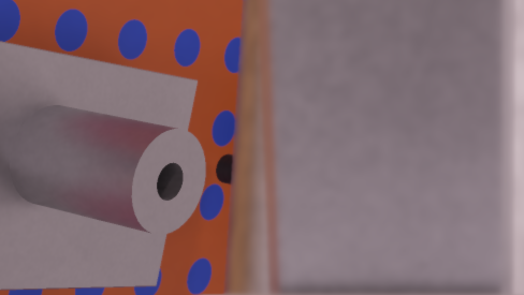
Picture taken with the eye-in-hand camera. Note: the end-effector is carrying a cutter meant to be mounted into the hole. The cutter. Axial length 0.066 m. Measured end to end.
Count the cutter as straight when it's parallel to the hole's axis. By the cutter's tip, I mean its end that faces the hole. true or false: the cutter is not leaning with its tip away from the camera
false

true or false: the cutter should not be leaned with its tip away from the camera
true

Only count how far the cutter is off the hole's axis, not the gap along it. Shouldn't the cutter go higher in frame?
No

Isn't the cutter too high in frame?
Yes

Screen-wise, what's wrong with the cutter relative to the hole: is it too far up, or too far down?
It's too far up on the screen.

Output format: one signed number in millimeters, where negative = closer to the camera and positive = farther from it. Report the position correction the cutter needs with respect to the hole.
3.9
